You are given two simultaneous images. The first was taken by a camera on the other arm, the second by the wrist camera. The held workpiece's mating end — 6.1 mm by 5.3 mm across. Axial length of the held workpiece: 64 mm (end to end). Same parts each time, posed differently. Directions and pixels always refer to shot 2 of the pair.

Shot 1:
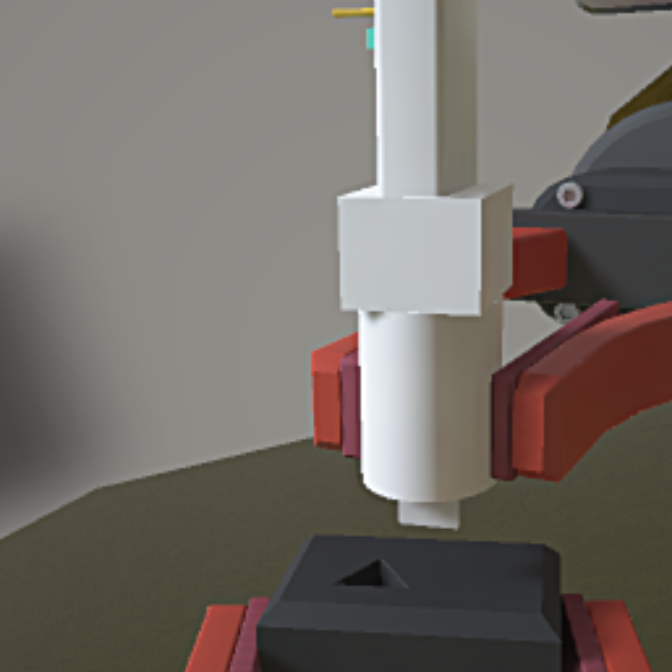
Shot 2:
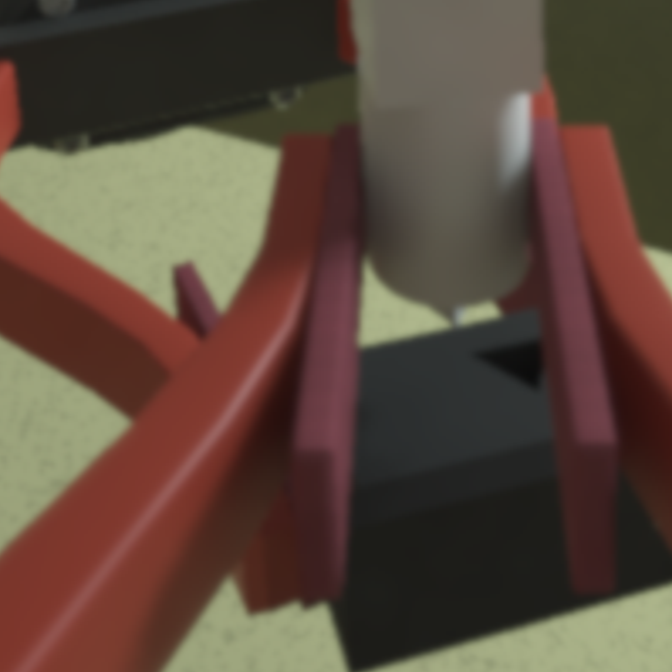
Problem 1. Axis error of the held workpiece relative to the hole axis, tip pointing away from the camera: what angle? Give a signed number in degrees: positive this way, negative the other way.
0
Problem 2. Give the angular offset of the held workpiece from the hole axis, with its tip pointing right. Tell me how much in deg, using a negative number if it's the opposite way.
0

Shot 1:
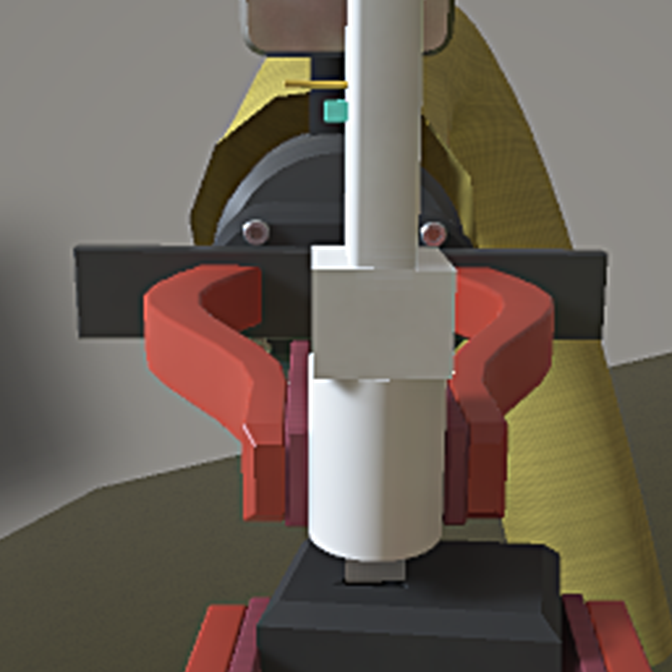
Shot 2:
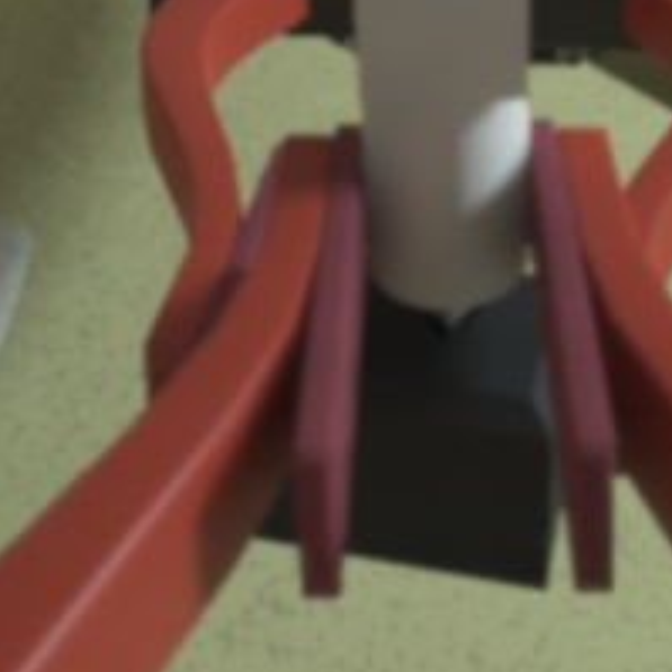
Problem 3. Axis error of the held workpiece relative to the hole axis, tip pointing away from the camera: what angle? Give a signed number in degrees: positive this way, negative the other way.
0
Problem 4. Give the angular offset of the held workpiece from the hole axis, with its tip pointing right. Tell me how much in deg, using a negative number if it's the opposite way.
2

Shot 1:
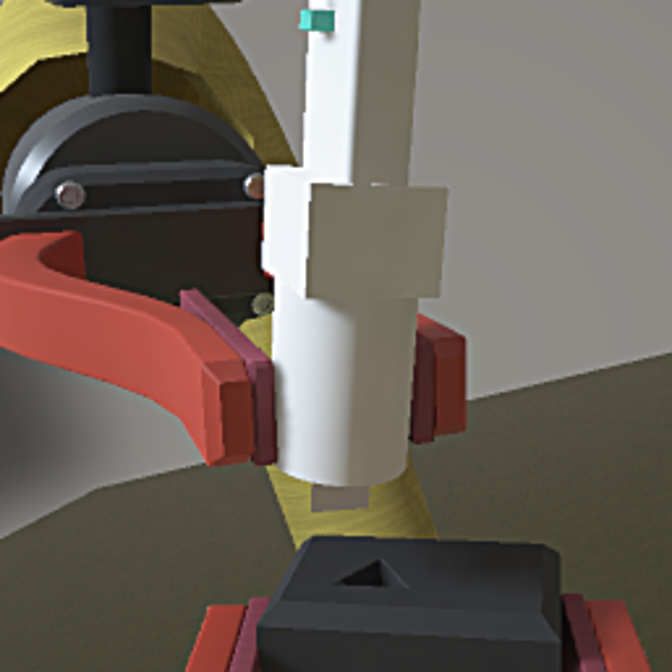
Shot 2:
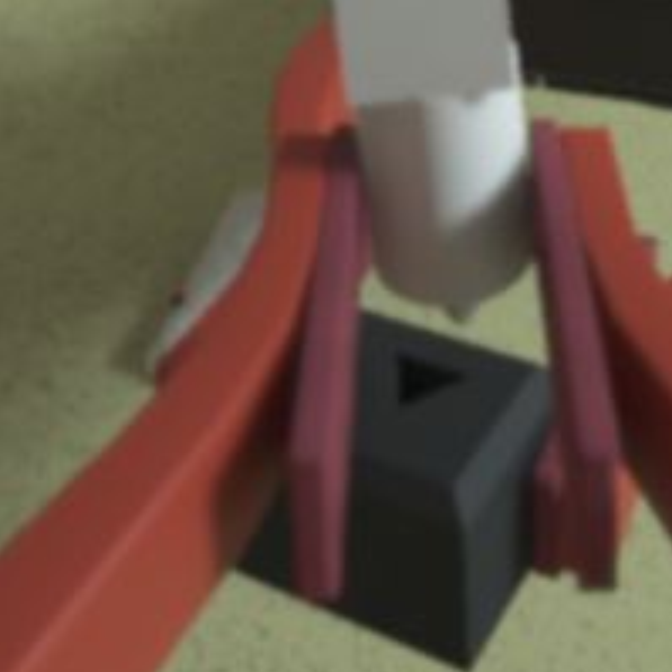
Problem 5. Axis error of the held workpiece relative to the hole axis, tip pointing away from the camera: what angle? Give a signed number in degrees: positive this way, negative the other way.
-2
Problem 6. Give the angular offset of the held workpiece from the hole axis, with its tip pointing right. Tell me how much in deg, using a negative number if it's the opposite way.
4

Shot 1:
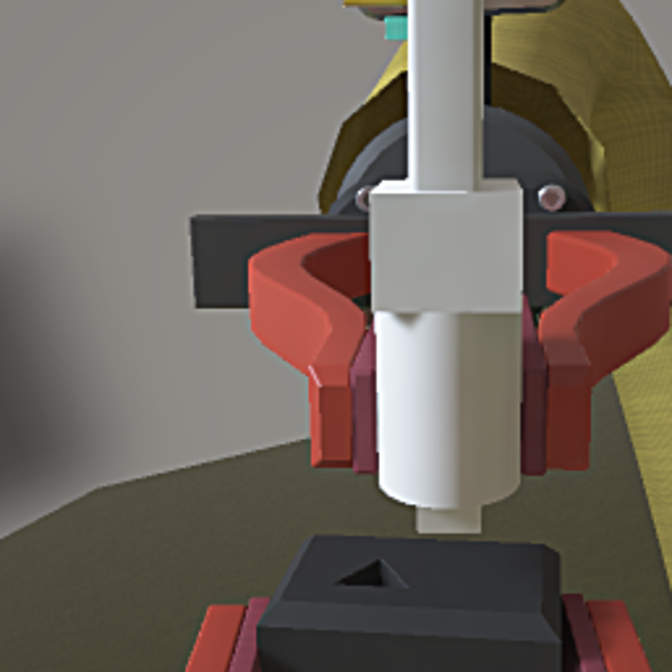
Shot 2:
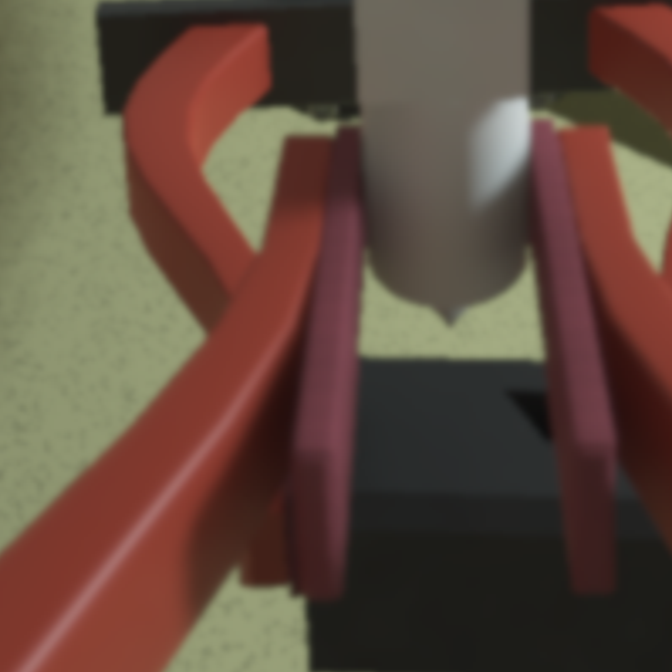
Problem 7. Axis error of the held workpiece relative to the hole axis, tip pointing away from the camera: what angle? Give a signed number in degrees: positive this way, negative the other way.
0
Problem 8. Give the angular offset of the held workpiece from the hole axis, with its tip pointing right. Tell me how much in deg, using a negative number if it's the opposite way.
0

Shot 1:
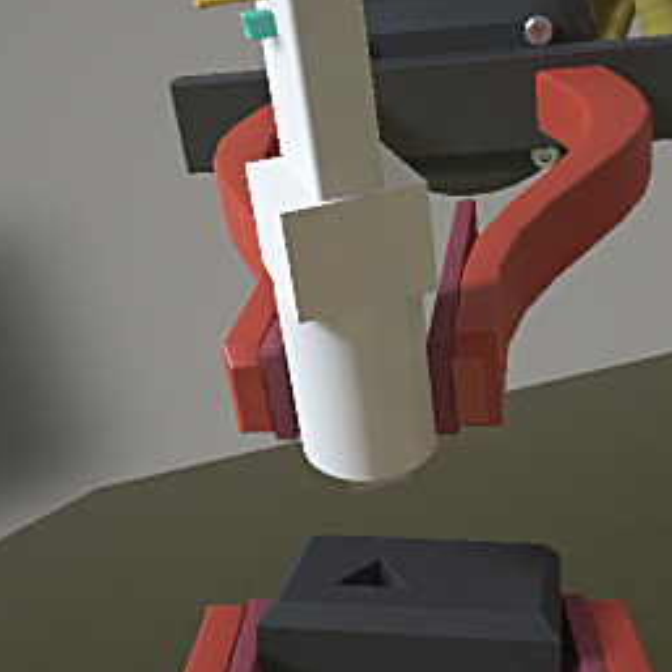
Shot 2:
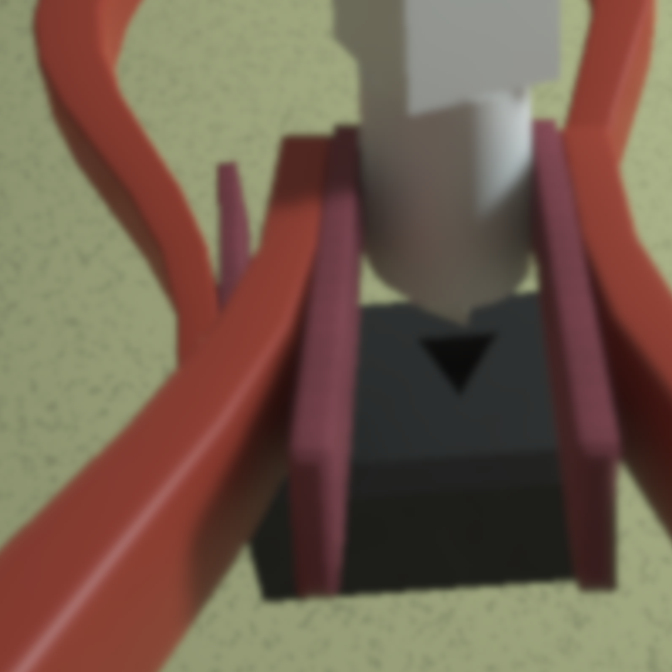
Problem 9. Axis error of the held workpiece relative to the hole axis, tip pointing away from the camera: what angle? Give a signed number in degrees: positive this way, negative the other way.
-14
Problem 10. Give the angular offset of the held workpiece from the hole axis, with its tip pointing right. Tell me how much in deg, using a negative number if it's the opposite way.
-5
